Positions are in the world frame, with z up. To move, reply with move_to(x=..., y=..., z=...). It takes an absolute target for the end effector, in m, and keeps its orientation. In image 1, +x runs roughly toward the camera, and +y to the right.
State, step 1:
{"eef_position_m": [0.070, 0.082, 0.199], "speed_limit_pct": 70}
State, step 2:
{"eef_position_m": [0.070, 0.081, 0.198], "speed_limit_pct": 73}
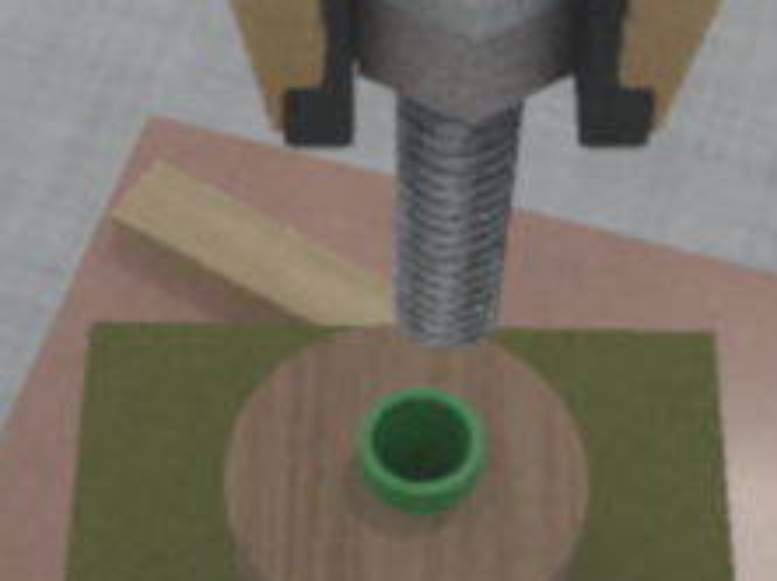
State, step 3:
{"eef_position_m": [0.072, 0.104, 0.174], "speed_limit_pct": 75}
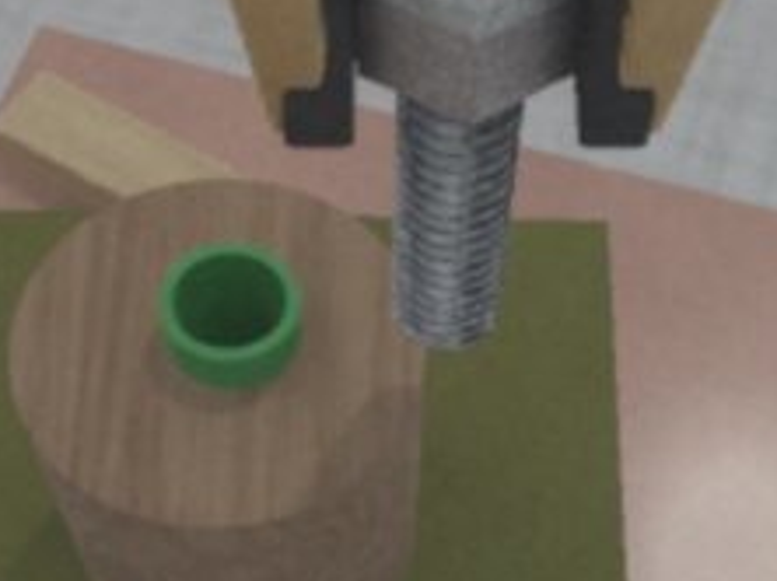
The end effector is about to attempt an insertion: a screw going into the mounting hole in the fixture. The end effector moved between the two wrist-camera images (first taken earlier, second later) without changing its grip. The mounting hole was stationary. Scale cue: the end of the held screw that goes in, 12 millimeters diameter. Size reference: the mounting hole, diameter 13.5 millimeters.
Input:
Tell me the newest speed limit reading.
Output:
75%
